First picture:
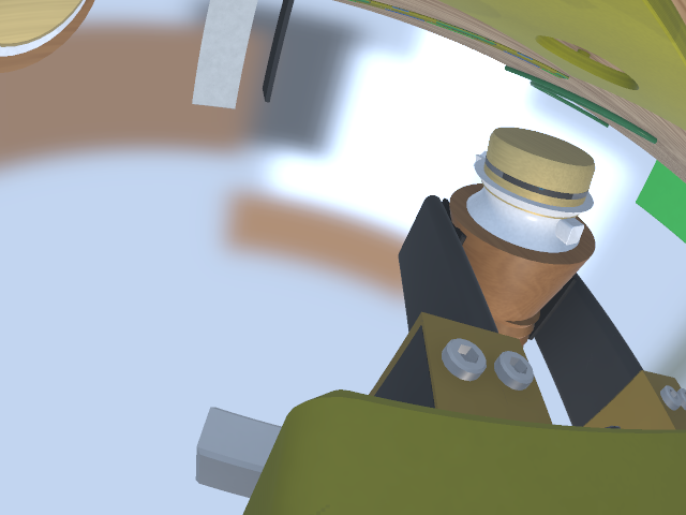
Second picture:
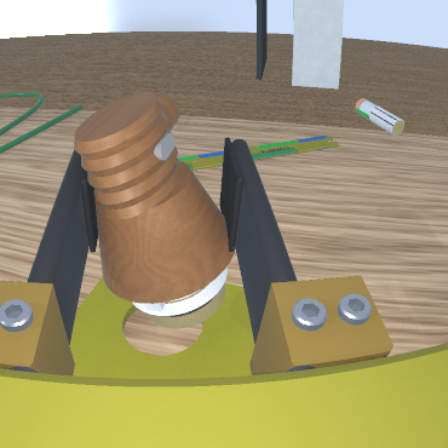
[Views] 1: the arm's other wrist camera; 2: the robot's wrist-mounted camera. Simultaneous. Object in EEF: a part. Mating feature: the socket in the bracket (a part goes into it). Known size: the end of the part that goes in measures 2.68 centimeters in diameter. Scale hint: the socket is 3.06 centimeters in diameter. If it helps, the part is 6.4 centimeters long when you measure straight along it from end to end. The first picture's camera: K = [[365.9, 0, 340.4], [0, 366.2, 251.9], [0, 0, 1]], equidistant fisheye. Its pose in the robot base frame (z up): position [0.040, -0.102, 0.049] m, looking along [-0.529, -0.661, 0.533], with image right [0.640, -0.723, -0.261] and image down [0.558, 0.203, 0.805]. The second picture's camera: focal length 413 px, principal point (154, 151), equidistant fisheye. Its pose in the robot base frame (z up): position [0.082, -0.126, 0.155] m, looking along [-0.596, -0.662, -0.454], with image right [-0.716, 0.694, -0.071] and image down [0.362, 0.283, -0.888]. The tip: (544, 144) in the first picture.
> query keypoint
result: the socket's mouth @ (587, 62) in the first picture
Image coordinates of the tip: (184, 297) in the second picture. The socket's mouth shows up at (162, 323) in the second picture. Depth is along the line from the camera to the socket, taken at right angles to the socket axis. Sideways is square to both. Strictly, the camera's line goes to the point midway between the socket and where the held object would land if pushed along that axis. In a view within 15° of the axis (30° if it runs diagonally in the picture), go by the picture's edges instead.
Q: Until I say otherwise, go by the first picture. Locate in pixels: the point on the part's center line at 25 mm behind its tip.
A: (519, 234)
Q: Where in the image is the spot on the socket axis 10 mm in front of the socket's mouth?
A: (574, 95)
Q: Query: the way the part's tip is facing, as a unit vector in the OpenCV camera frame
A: [0.03, -0.82, -0.57]
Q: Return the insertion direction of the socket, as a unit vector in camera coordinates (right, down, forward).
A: [0.26, -0.80, -0.53]
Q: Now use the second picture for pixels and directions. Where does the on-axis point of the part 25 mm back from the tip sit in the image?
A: (162, 238)
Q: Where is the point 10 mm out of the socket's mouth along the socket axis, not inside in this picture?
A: (160, 305)
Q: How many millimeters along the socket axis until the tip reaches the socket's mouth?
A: 24.9 mm
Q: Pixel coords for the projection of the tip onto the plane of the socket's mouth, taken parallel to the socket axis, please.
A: (186, 343)
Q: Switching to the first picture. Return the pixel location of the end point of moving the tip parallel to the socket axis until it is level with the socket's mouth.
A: (582, 49)
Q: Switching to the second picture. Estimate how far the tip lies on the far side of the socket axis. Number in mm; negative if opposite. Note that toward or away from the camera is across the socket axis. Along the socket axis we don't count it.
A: -10.5
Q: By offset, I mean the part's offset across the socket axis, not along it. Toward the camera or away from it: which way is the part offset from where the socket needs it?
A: Toward
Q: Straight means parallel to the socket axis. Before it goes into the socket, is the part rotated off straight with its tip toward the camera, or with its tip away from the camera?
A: It's rotated with its tip toward the camera.
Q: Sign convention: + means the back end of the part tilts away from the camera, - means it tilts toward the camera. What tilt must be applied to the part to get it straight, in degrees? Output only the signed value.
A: -3
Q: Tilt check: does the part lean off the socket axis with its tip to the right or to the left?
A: right
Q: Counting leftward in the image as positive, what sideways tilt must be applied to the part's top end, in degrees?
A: -13°
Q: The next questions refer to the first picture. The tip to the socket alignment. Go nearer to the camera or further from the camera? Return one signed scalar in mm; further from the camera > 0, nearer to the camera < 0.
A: 13.2
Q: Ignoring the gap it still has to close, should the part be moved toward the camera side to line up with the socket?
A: No
